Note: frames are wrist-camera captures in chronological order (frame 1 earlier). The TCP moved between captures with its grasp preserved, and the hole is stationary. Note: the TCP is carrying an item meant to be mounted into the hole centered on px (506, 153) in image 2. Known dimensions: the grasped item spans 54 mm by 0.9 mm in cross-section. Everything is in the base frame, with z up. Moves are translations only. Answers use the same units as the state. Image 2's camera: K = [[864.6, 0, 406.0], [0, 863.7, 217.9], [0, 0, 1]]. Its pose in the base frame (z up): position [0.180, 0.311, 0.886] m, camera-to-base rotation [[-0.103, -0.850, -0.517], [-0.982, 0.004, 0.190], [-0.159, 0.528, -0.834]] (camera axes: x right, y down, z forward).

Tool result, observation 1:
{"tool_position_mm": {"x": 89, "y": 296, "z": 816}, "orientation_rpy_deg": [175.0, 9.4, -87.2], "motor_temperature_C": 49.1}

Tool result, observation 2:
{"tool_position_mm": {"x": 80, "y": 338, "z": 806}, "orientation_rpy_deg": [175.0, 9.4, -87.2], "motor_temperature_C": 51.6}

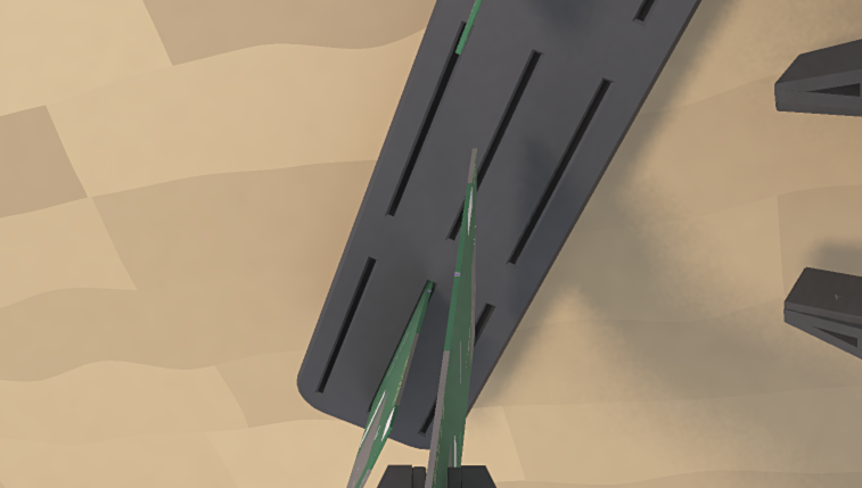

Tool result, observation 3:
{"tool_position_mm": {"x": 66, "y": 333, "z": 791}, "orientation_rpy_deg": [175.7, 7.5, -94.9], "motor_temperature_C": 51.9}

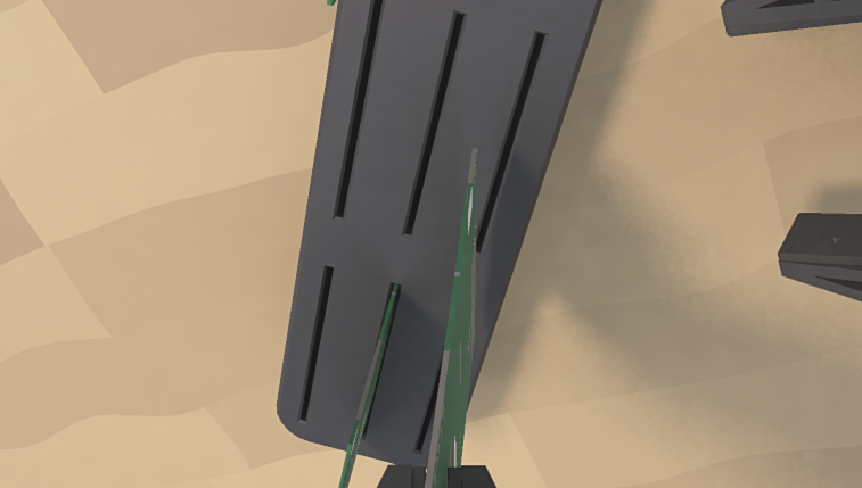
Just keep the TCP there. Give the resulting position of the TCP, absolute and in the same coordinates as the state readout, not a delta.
{"x": 66, "y": 333, "z": 791}

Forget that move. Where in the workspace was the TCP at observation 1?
{"x": 89, "y": 296, "z": 816}

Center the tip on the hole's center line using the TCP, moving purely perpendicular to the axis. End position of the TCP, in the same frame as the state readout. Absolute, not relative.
{"x": 85, "y": 326, "z": 791}
